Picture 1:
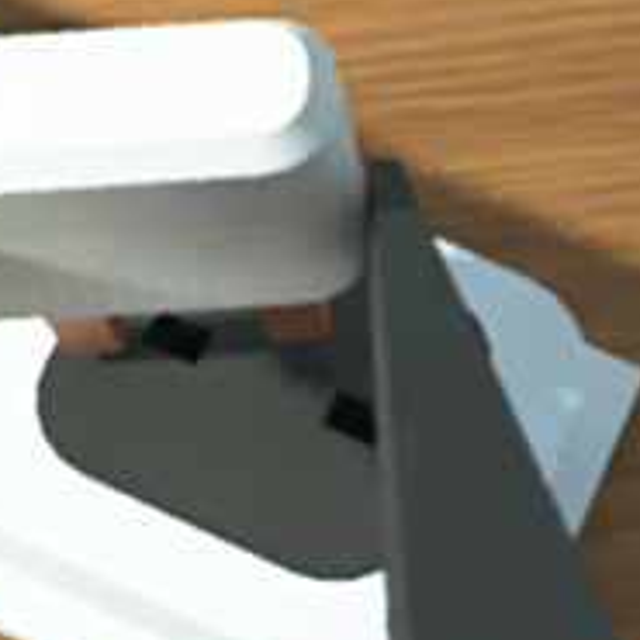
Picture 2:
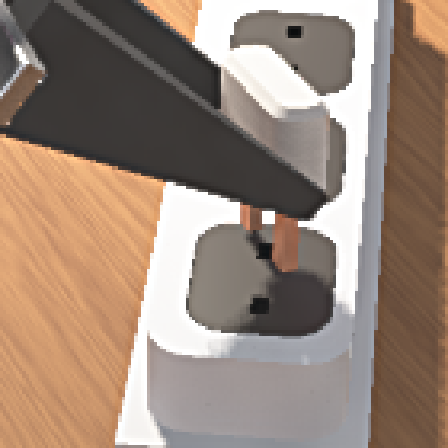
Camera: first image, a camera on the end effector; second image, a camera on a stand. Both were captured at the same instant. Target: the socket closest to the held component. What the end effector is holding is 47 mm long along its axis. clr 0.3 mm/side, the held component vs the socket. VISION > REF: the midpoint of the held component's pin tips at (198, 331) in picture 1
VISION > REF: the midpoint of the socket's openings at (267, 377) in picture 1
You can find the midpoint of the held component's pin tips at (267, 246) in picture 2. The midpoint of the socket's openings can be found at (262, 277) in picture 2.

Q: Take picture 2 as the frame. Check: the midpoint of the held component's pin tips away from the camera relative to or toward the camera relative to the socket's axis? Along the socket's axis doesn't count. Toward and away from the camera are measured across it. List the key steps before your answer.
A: Picture 2: bottom at (267, 246), socket at (262, 277)
Picture 1: bottom at (198, 331), socket at (267, 377)
Let g be the gap along the axis, d the offset away from picture 2's camera, and s the offset to the right in picture 2
s ≈ 0.8 mm
In picture 2 it looks 7.9 mm out along the axis: 0.79 g + 0.61 d = 7.9
In picture 1 it looks -6.7 mm across the axis (right is positive): -0.86 d + 0.5 s = -6.7
Solving: g = 3.6 mm, d = 8.3 mm
So: Away
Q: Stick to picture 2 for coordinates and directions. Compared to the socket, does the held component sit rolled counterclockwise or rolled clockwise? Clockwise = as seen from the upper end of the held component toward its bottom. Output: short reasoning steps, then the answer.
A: Across its bottom, its midline runs from (260, 247) to (274, 245)
Matched to the socket, that would run from (259, 245) to (275, 246)
So it's rolled about 27° counterclockwise
So: Counterclockwise
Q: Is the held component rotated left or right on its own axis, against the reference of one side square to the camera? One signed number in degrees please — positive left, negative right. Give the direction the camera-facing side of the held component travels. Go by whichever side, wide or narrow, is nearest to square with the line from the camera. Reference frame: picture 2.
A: -24
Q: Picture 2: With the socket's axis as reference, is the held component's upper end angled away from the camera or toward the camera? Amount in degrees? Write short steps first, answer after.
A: Bottom at (267, 246)
30 mm back along its center line: (272, 139)
If it were straight, that would be at (271, 148)
The difference has a component of 10.0 px away from the camera
At about 2.29 px/mm, that's 10.0 / 2.29 = 4.4 mm
Its upper end leans asin(4.4 / 30) = 8° that way, so its bottom points toward the camera
So: Away, 8°
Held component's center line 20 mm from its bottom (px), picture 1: (155, 245)
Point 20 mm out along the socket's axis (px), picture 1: (259, 307)
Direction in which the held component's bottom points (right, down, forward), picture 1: [0.05, 0.47, 0.88]
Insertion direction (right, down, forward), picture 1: [-0.09, 0.42, 0.90]
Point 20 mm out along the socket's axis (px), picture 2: (265, 213)
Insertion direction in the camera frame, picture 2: [-0.04, 0.83, 0.56]
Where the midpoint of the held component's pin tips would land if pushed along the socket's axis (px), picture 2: (267, 258)
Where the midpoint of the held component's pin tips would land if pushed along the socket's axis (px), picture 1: (201, 343)
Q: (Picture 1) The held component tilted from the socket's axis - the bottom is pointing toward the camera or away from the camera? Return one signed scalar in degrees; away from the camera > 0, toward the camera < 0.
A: -5
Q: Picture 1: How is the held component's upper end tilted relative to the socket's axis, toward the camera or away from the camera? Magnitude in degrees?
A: Away, 5°
